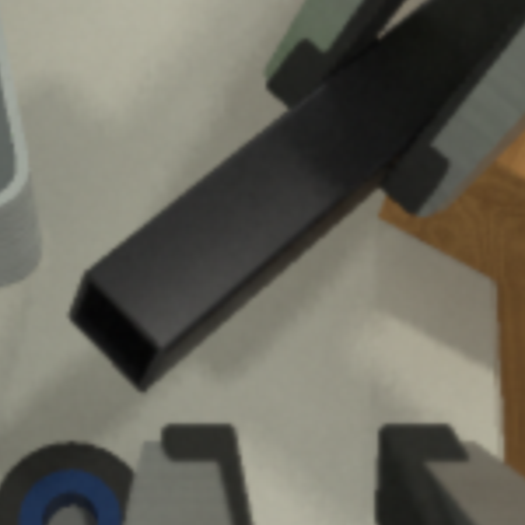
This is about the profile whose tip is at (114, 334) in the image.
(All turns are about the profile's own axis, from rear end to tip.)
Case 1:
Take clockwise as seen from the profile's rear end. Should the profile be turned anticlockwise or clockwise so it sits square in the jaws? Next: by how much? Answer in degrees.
Clockwise, 4°
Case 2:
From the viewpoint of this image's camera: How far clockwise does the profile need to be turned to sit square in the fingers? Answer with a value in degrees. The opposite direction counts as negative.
-4
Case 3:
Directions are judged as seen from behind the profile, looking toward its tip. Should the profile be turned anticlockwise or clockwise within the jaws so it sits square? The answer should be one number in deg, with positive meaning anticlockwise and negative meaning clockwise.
-4
